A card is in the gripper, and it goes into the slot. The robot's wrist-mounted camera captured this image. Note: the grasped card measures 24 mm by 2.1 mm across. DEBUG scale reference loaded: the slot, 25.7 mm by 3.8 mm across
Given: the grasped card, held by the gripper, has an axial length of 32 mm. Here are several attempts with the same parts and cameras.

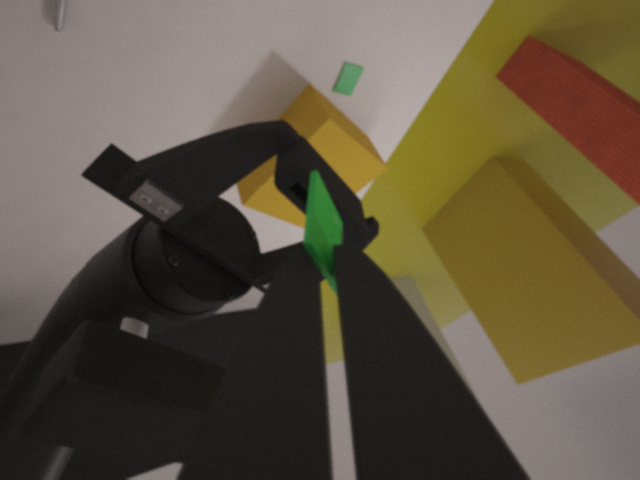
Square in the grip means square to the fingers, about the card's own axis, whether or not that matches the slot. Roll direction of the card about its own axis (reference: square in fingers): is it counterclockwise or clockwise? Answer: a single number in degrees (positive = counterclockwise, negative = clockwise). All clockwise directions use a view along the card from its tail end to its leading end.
20
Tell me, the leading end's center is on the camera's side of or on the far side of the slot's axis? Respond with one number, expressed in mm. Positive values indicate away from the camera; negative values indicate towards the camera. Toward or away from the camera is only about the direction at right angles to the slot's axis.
-5.2
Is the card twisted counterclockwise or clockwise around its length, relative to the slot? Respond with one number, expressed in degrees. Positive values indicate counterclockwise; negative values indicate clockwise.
-17
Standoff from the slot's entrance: 1.7 mm

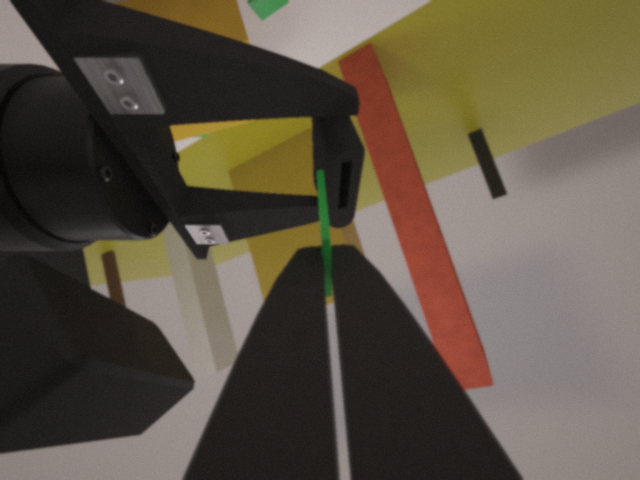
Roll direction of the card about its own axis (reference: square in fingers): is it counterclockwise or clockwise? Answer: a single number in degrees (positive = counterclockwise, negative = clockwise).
0
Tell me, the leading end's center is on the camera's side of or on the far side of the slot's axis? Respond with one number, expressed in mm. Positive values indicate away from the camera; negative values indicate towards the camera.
-5.2
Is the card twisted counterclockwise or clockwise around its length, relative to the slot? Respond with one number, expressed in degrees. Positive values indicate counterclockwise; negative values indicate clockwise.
0
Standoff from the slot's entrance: 5.7 mm

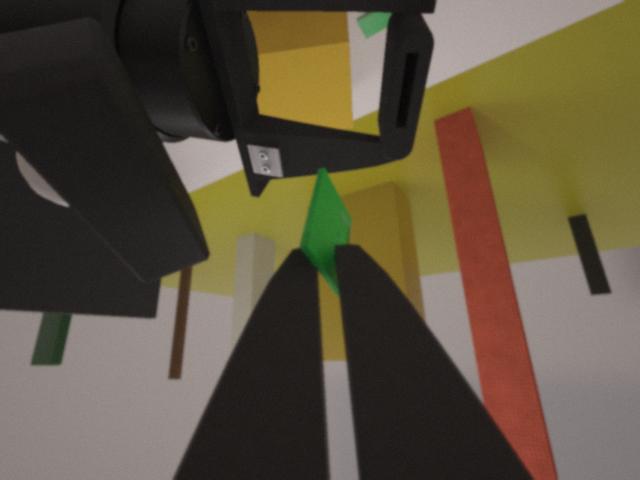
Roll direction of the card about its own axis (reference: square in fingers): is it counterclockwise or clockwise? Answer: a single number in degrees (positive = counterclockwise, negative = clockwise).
23
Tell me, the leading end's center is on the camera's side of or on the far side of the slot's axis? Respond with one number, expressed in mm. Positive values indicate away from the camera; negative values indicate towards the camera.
15.9
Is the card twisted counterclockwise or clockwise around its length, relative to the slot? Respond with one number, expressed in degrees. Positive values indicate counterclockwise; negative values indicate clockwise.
23
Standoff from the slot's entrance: 30.2 mm

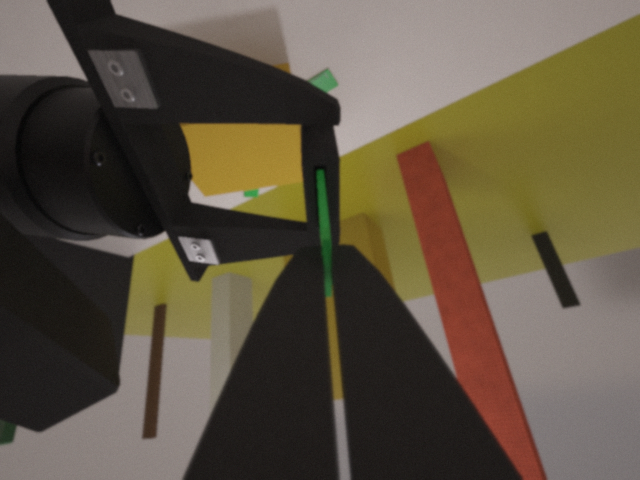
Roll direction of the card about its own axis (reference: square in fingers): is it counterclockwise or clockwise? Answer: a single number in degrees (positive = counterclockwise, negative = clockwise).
0
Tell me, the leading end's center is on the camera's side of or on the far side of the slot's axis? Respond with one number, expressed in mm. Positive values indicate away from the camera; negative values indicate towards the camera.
0.0
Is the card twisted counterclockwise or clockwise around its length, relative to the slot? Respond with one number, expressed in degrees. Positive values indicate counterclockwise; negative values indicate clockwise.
0
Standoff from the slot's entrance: 0.9 mm

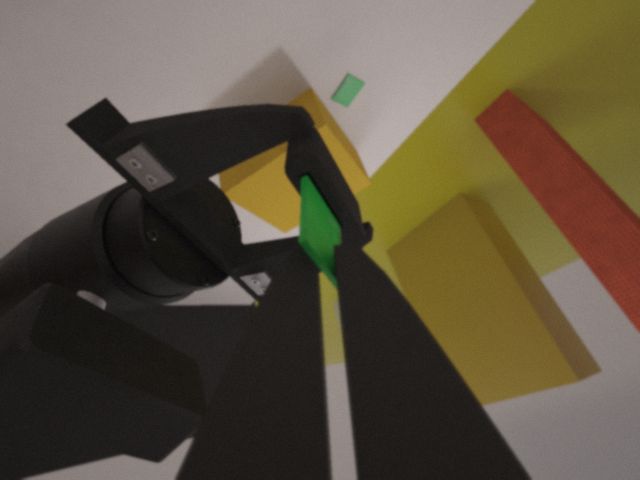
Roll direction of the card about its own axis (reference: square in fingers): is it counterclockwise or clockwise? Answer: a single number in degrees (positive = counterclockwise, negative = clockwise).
26
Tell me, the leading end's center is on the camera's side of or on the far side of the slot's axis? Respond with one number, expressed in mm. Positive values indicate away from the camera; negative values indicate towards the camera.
-0.3
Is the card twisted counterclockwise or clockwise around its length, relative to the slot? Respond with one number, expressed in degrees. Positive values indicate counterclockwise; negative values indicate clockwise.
0
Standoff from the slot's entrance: 0.7 mm

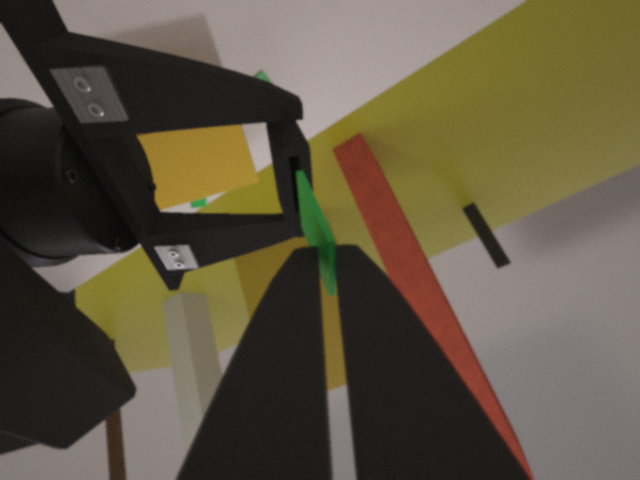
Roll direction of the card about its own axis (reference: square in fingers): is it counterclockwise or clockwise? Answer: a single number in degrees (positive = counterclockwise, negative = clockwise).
0
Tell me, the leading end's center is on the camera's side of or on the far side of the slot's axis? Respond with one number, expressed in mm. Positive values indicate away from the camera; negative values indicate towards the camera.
-4.9
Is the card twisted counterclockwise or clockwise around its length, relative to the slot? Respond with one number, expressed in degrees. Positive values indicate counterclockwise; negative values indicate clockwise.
0
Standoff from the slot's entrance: 15.6 mm

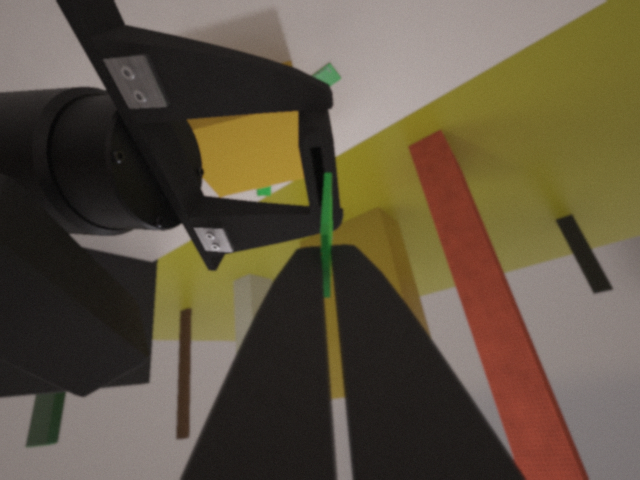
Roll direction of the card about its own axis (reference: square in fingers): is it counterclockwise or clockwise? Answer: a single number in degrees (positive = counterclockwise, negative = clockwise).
0
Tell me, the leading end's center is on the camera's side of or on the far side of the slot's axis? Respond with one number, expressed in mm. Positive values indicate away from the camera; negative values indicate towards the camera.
2.4
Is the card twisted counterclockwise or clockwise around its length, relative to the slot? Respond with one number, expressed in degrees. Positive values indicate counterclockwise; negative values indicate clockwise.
-5
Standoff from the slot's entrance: 12.7 mm

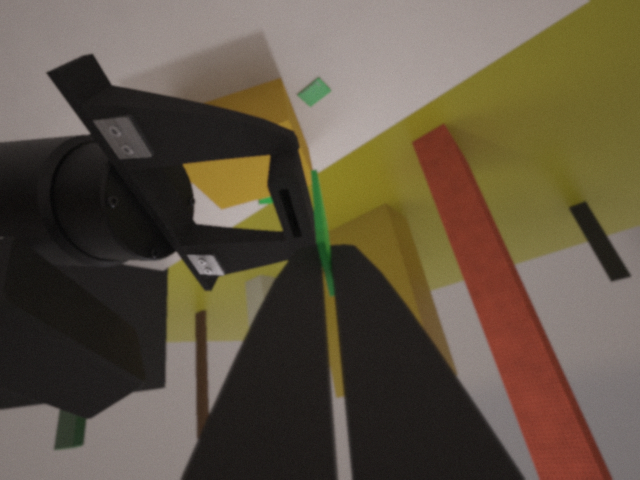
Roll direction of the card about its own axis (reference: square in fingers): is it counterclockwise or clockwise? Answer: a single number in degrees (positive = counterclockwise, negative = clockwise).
7
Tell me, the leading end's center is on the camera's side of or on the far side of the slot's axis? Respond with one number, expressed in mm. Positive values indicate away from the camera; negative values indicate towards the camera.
-17.7
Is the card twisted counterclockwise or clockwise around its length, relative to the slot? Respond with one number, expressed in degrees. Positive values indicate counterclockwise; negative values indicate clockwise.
-1
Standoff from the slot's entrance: 13.2 mm
